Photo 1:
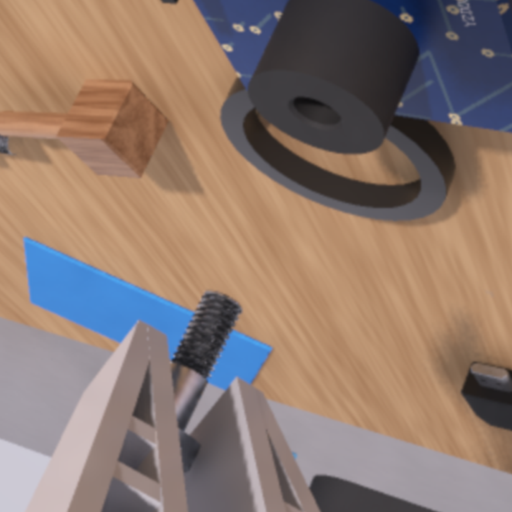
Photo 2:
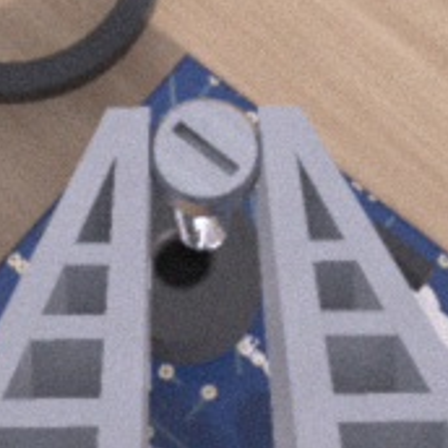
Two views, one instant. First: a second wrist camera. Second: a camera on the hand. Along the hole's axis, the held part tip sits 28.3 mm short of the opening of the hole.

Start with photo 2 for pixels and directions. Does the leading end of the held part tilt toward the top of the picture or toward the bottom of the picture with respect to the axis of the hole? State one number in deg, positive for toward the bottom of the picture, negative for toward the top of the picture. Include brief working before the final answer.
Leading end at (202, 225)
10 mm back along its center line: (204, 187)
If it were straight, that would be at (202, 192)
The difference has a component of 4.9 px toward the top of the picture
At about 10.93 px/mm, that's 4.9 / 10.93 = 0.4 mm
Its back end leans asin(0.4 / 10) = 2° that way, so its leading end points toward the bottom of the picture
Answer: 2
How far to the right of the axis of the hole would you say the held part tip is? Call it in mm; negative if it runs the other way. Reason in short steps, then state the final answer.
Leading end at (202, 225), hole at (181, 259)
Gap along the axis ≈ 28.3 mm
Pushed straight in, it lands at (204, 298)
Its miss has a component of 22.6 px to the right
Scale that way ≈ 9.14 px/mm
Offset = 22.6 / 9.14 = 2.5 mm
Answer: 2.5
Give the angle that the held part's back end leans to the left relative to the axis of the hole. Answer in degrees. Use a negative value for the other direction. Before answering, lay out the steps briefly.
Leading end at (202, 225)
10 mm back along its center line: (204, 187)
If it were straight, that would be at (202, 192)
The difference has a component of 1.9 px to the right
At about 11.38 px/mm, that's 1.9 / 11.38 = 0.2 mm
Its back end leans asin(0.2 / 10) = 1° that way, so its leading end points to the left
Answer: -1
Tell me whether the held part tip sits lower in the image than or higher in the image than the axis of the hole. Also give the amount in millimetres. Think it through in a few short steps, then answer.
Leading end at (202, 225), hole at (181, 259)
Gap along the axis ≈ 28.3 mm
Pushed straight in, it lands at (204, 298)
Its miss has a component of 39.3 px toward the bottom of the picture
Scale that way ≈ 8.98 px/mm
Offset = 39.3 / 8.98 = 4.4 mm
Answer: 4.4 mm lower
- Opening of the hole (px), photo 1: (315, 113)
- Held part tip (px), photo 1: (224, 299)
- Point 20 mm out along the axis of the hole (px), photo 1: (252, 253)
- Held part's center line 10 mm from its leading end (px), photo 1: (185, 378)
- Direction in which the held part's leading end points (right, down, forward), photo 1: [0.43, -0.86, 0.28]
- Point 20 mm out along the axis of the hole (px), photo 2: (178, 205)
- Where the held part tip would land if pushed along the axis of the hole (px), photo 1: (316, 94)
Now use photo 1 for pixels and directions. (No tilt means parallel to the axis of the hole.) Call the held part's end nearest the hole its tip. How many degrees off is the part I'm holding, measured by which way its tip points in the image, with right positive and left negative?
2°
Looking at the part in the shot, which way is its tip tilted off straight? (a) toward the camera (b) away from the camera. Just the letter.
a
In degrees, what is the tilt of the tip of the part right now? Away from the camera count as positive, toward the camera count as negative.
-2°
